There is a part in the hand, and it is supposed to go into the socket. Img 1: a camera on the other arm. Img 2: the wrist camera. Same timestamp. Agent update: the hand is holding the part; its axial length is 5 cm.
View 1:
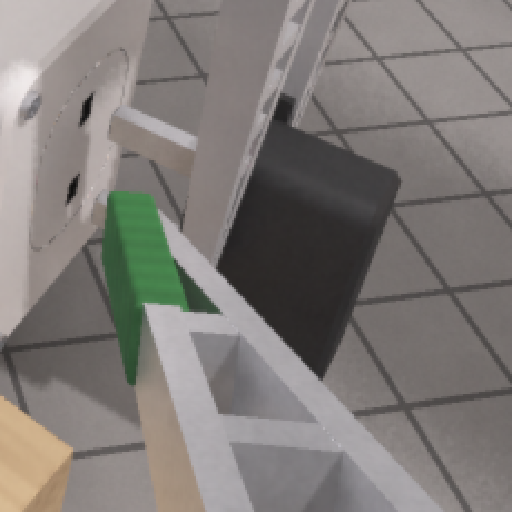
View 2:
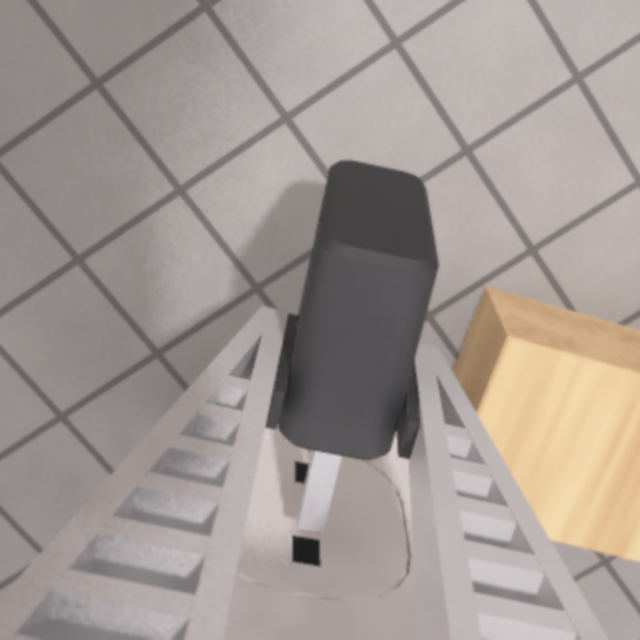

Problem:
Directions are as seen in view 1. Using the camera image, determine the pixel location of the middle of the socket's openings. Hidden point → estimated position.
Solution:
(79, 150)
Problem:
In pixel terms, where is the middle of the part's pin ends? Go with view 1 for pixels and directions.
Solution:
(104, 164)
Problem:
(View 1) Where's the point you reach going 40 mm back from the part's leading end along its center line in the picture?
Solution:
(305, 260)
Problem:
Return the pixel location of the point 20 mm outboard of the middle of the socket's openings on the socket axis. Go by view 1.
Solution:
(171, 198)
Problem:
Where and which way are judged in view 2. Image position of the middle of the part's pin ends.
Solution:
(314, 481)
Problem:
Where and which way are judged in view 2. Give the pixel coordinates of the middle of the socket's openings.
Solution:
(306, 509)
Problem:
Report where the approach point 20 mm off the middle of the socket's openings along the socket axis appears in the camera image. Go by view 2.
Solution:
(334, 406)
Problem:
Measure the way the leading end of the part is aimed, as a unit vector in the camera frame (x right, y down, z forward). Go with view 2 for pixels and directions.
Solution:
[-0.22, 0.92, 0.33]
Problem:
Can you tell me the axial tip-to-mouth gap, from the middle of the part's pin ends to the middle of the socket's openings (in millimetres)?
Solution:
6 mm
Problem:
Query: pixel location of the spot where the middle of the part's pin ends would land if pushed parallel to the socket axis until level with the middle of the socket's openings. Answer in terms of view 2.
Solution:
(307, 509)
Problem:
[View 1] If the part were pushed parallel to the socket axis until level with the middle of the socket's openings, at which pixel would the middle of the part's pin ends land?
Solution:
(79, 151)
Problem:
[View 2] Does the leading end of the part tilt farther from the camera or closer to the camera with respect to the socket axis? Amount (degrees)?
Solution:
farther, 1°
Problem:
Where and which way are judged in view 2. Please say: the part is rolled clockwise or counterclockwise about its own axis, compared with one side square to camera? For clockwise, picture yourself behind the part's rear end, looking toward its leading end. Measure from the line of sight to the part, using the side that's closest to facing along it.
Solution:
counterclockwise
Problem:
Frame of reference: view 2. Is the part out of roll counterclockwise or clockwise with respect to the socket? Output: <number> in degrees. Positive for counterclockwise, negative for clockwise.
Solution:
-3
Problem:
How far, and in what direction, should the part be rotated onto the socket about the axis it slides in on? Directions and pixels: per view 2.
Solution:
3 degrees counterclockwise
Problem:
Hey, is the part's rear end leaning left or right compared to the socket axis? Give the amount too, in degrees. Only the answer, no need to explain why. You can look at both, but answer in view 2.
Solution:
left, 2°
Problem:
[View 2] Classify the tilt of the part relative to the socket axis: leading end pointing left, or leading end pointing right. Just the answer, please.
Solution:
right
